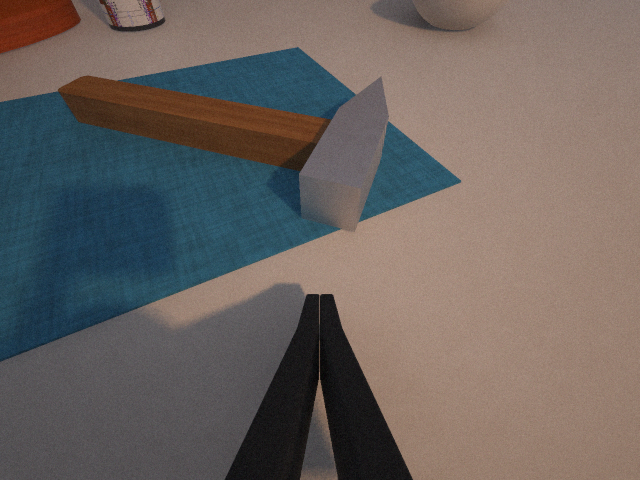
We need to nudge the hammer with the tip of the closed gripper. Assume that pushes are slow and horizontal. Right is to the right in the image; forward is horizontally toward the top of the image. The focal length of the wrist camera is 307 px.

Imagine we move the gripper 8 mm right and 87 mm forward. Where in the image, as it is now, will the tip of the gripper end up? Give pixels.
(333, 178)

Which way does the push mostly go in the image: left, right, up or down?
up

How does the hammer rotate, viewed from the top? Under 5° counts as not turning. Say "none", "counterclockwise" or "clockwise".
none
